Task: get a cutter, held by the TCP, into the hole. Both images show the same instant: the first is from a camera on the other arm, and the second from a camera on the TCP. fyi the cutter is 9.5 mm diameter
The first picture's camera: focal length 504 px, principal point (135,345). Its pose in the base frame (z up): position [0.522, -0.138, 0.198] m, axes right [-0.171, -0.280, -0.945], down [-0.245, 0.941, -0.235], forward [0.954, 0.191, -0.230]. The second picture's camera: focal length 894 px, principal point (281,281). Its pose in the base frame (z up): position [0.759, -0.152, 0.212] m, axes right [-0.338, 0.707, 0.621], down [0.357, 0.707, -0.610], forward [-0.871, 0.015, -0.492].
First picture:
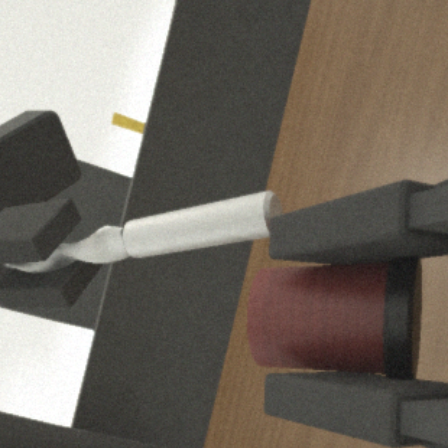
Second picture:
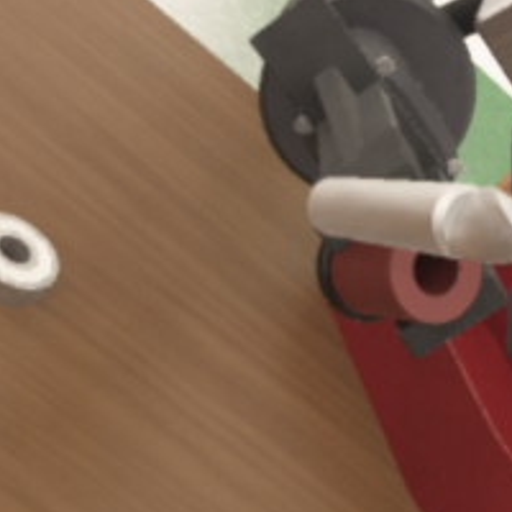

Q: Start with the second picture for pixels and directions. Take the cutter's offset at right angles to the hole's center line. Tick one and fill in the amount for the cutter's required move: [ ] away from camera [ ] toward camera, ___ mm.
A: Away from camera, 21.4 mm
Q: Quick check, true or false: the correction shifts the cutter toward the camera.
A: False
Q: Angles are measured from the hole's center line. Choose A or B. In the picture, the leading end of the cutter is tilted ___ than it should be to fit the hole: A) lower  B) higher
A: B
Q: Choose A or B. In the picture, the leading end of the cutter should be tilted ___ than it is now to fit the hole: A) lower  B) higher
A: A
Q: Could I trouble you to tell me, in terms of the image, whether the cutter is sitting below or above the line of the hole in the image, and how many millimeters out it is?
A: Above, 11.0 mm
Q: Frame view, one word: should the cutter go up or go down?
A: down
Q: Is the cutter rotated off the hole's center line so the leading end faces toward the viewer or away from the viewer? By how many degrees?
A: 0 deg
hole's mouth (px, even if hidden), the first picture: (264,317)
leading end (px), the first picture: (276,212)
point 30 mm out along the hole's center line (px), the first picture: (134,316)
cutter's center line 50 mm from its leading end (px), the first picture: (95,246)
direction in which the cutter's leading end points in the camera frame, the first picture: [0.80, -0.03, -0.59]
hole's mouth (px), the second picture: (437,268)
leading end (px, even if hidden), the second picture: (330,206)
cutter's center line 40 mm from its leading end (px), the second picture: (478,223)
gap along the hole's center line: 1.1 mm
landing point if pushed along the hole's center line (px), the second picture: (327,206)
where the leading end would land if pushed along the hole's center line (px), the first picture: (281,212)
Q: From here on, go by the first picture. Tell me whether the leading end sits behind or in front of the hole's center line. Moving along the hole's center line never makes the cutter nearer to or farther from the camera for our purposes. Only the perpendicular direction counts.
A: behind
